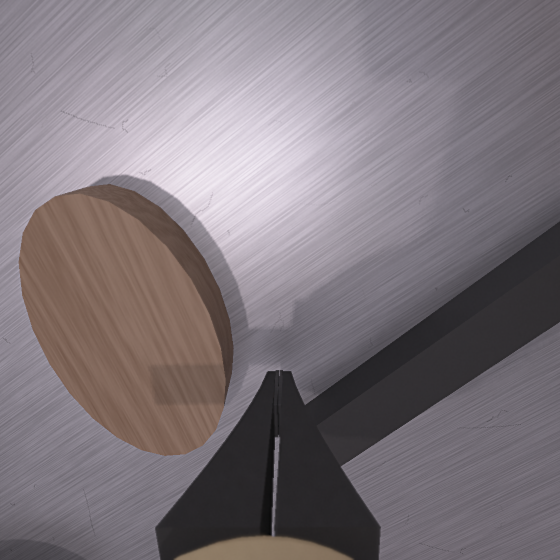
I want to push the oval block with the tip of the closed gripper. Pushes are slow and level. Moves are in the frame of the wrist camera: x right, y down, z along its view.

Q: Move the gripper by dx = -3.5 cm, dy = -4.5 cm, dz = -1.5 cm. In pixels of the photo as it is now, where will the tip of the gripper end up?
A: (182, 270)

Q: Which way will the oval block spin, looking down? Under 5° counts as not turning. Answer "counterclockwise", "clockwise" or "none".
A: counterclockwise

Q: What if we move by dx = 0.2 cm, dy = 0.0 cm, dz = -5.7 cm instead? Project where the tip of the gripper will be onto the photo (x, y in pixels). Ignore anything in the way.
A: (287, 436)
